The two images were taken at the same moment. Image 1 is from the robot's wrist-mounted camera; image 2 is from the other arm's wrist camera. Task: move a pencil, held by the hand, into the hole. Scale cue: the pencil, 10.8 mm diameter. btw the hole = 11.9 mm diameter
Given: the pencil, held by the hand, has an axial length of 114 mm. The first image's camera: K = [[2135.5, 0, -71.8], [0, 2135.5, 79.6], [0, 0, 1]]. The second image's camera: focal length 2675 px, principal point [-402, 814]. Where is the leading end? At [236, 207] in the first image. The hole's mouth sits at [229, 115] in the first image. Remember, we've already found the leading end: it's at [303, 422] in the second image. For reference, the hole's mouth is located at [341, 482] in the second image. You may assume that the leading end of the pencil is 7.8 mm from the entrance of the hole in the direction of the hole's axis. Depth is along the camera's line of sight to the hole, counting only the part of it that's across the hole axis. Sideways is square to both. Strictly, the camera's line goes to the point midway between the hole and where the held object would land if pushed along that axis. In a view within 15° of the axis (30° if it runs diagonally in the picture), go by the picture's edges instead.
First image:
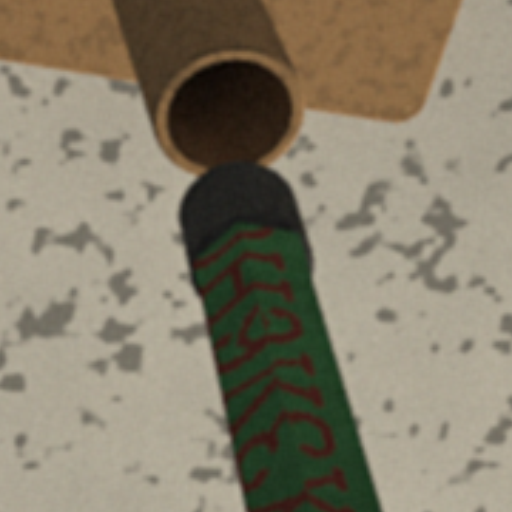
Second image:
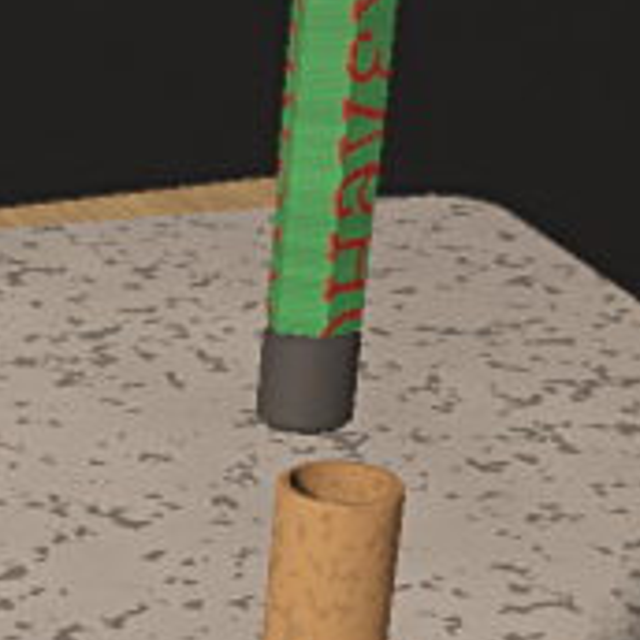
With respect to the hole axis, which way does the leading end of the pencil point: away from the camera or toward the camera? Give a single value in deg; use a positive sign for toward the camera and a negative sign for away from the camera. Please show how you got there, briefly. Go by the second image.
If it were straight, the pencil would be seen about 69° from end-on
It's seen about 73° from end-on
Its rear end leans 73 - 69 = 4° away from the camera, so its leading end points toward the camera
Final answer: 4

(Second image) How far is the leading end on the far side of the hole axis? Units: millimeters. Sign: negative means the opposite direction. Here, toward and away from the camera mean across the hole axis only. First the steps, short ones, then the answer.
The second image: leading end at [303, 422], hole at [341, 482]
The first image: leading end at [236, 207], hole at [229, 115]
Let g be the gap along the axis, d the offset away from the second image's camera, and s the offset to the right in the second image
s ≈ -4.9 mm
In the second image it looks 6.4 mm out along the axis: 0.92 g + 0.38 d = 6.4
In the first image it looks 8.1 mm out along the axis: 0.52 g - 0.66 d - 0.55 s = 8.1
Solving: g = 7.8 mm, d = -2.0 mm
Final answer: -2.0

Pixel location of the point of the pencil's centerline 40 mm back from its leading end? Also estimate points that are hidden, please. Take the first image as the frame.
[305, 477]

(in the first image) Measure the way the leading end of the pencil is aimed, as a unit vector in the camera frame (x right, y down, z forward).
[0.00, -0.45, 0.89]

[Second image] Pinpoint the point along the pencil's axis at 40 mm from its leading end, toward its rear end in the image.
[338, 62]

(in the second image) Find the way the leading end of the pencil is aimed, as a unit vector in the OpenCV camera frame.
[0.02, 0.90, 0.44]

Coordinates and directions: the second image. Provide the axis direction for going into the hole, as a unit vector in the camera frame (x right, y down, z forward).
[0.04, 0.87, 0.50]

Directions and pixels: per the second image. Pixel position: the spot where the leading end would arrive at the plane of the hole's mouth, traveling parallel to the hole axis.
[297, 486]

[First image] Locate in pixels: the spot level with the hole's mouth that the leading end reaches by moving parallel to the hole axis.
[220, 164]

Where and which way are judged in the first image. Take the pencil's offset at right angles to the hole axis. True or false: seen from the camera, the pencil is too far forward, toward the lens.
False

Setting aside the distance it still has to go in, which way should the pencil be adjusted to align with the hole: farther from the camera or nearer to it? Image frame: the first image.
Nearer

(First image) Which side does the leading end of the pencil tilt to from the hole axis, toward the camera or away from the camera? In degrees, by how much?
Away, 3 degrees
